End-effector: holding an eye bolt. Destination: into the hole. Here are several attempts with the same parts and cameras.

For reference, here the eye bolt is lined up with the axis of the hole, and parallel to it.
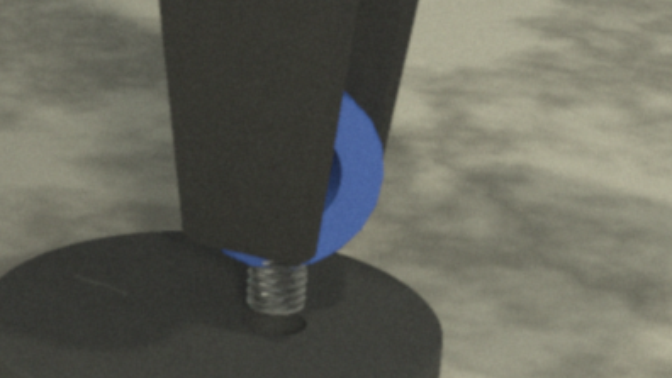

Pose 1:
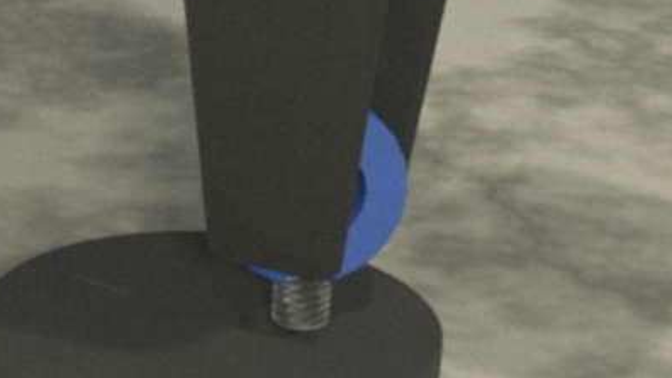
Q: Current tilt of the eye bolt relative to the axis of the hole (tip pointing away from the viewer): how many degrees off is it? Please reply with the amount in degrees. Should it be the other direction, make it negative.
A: 0
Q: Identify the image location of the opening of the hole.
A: (274, 322)
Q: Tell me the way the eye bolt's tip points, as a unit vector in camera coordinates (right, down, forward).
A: [-0.09, 0.93, 0.34]

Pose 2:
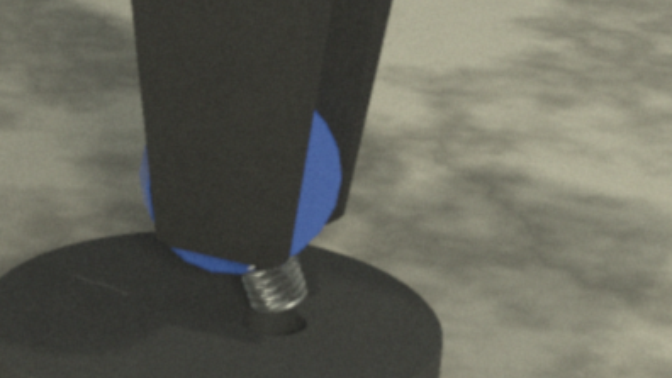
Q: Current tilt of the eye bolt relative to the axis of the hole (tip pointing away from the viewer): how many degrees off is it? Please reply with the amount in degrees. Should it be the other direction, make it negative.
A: 6
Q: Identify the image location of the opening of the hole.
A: (274, 322)
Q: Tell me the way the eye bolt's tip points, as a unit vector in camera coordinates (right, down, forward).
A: [0.23, 0.87, 0.44]

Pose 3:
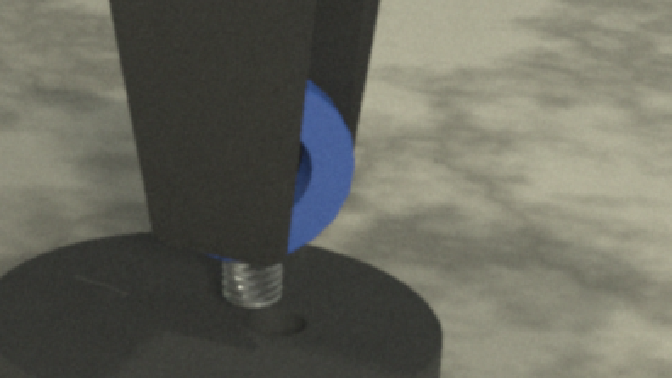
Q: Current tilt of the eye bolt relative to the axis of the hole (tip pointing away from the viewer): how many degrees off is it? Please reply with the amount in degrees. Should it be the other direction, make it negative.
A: 6
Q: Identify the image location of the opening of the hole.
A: (274, 322)
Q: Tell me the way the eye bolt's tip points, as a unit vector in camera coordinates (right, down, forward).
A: [-0.05, 0.89, 0.45]

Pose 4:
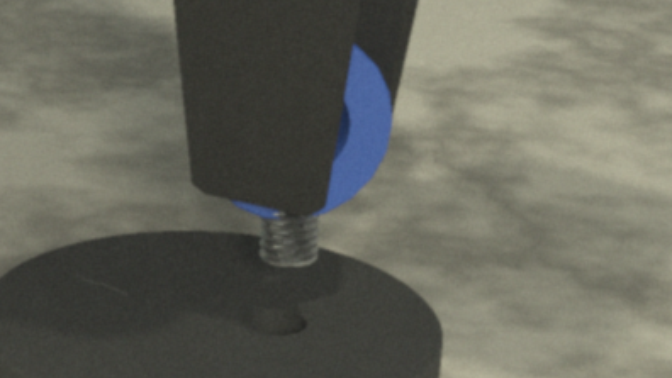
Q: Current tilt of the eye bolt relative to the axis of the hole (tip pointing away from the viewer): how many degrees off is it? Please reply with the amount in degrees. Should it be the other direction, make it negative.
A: -1
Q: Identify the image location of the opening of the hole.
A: (274, 322)
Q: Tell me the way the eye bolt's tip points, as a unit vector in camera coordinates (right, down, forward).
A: [-0.05, 0.94, 0.34]

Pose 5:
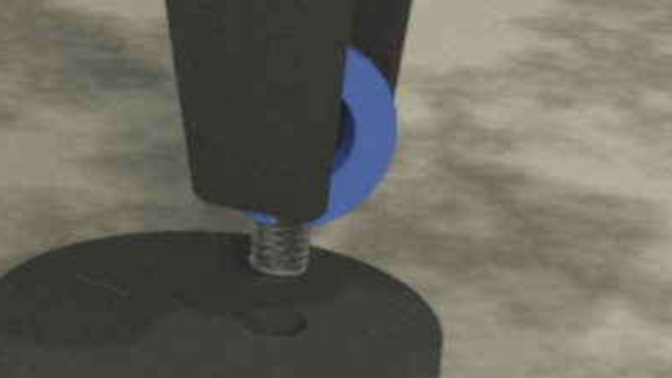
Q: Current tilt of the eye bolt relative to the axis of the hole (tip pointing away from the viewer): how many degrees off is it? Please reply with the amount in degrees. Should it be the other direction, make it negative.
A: -3
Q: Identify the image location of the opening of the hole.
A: (274, 322)
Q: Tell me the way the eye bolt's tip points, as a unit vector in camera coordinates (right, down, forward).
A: [-0.17, 0.94, 0.28]

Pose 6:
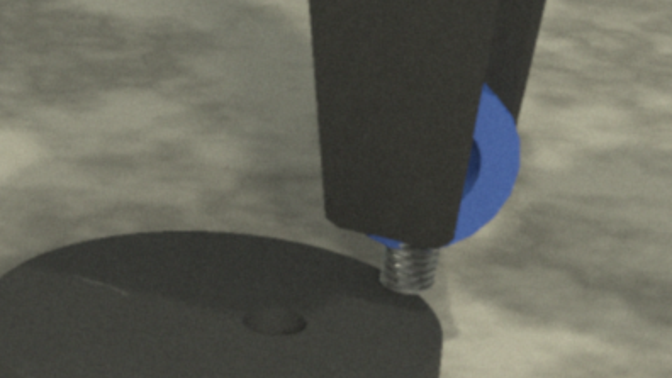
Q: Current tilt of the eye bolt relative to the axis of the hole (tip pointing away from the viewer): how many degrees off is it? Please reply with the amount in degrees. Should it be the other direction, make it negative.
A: 4
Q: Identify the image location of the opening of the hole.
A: (274, 322)
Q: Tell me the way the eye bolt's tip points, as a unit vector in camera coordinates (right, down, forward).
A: [-0.16, 0.90, 0.41]

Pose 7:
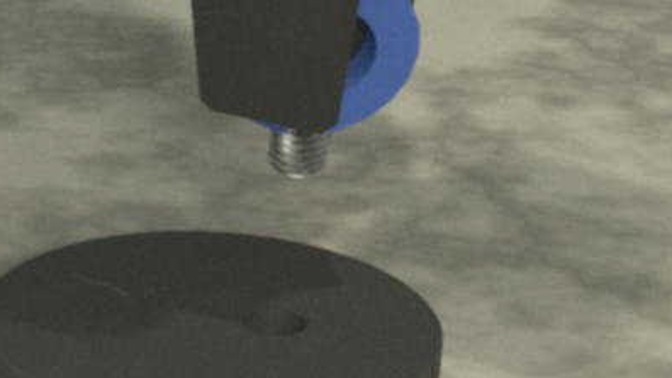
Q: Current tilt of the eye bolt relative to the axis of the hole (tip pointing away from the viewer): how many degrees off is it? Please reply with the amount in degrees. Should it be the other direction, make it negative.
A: 16
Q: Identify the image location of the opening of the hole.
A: (274, 322)
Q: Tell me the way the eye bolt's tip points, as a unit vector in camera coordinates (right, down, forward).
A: [-0.19, 0.79, 0.58]
